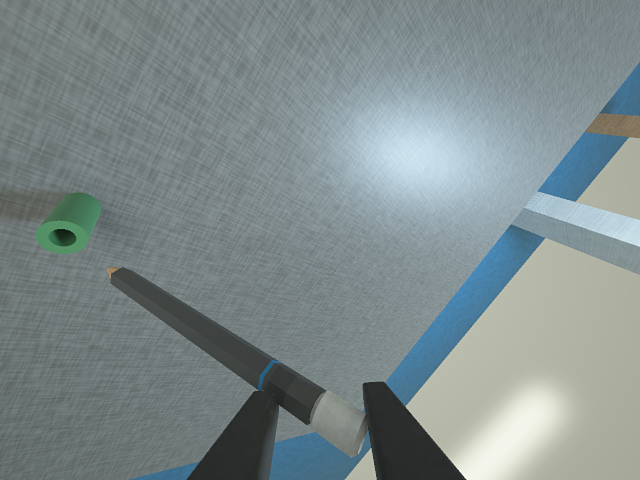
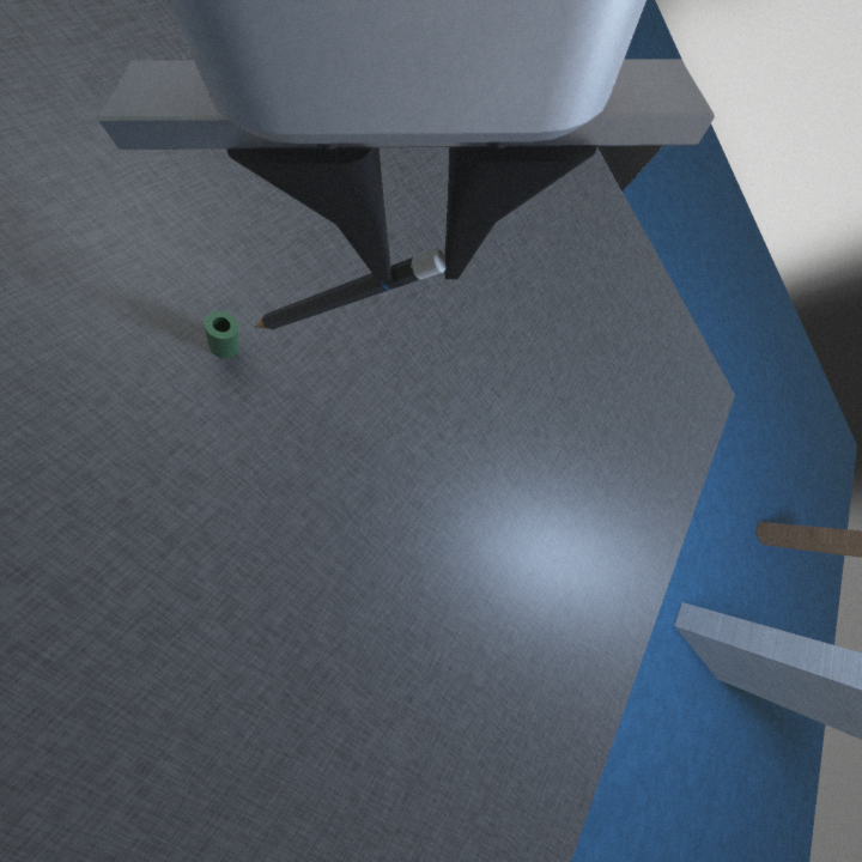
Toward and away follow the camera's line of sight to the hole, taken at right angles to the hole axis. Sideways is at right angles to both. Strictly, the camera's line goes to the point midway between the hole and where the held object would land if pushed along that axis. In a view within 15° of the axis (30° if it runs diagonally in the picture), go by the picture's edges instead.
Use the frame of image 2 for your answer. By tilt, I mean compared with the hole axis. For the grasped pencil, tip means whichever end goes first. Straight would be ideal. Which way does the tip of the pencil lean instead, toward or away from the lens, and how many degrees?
Away from the lens, 3°
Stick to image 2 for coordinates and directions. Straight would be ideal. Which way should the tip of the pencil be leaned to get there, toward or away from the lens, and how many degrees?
Toward the lens, 3°
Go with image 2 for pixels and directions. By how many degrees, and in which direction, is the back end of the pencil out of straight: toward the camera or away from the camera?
3°, toward the camera
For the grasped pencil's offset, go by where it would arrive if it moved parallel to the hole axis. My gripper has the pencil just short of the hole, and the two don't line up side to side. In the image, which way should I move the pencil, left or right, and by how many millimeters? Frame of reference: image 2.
Left, 14.9 mm
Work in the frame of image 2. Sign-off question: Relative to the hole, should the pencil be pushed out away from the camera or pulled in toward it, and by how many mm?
Out away from the camera, 7.8 mm
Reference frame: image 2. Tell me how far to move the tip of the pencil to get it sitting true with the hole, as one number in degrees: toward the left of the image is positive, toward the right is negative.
-29°
